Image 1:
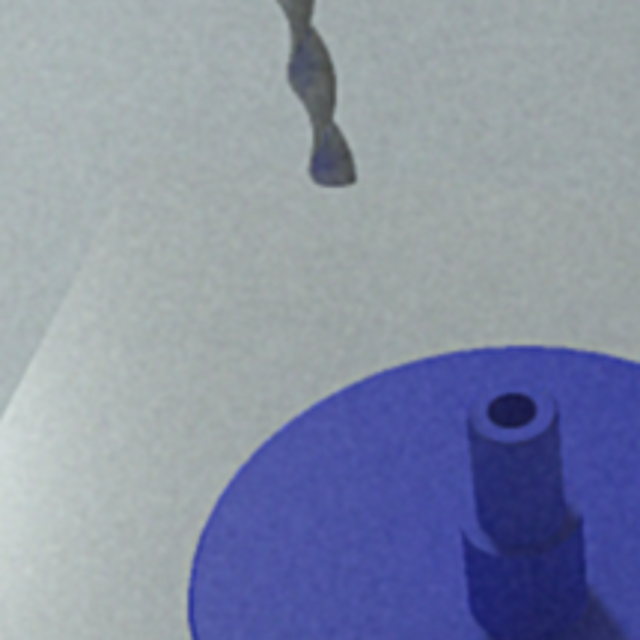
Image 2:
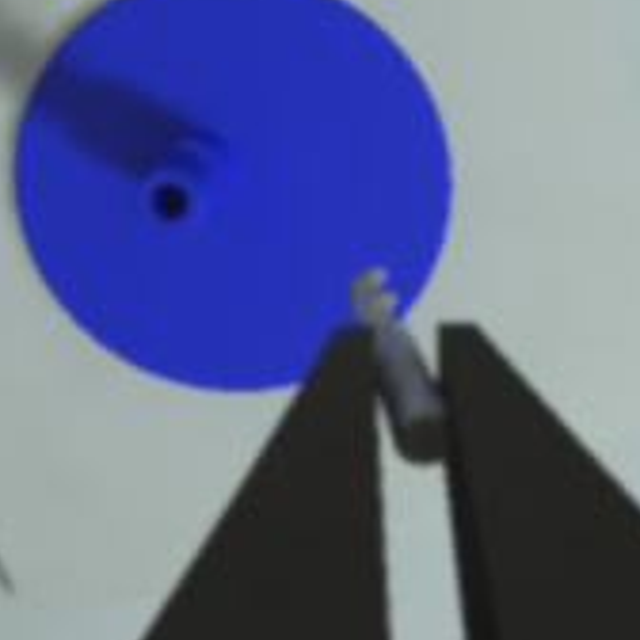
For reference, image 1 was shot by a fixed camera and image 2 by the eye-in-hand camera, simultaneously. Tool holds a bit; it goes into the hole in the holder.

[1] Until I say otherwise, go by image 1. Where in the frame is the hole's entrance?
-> (512, 410)
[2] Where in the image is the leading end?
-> (334, 180)
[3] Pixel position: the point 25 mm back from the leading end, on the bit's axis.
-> (297, 11)
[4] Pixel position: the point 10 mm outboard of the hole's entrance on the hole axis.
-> (506, 348)
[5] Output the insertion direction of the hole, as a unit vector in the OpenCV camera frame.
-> [0.05, 0.80, 0.60]
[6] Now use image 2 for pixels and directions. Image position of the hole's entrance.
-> (169, 202)
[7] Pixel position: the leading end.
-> (367, 280)
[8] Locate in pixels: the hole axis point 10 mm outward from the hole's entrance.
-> (159, 215)
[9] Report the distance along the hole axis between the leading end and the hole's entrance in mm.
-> 17 mm
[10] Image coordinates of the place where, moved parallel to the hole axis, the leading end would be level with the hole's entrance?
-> (365, 252)
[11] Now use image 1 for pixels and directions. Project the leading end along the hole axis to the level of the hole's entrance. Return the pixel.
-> (348, 286)
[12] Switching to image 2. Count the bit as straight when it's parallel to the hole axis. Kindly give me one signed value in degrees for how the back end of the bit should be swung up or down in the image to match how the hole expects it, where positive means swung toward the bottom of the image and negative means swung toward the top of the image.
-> +2°
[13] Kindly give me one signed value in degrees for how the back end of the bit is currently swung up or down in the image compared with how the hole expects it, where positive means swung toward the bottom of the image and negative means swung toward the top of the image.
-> -2°
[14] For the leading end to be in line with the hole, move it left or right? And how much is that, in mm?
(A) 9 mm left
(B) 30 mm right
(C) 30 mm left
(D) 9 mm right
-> C
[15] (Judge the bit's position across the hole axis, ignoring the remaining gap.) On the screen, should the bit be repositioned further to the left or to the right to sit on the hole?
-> It should be repositioned further to the left.
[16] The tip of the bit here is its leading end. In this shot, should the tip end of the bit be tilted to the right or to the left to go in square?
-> It should be tilted to the right.
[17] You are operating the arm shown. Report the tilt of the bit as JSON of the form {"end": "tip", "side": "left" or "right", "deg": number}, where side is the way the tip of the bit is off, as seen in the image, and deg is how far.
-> {"end": "tip", "side": "left", "deg": 4}
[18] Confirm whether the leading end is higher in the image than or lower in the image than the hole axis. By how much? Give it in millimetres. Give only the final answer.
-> lower, 7 mm
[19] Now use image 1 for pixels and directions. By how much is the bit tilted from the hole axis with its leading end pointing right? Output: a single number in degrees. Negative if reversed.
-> +4
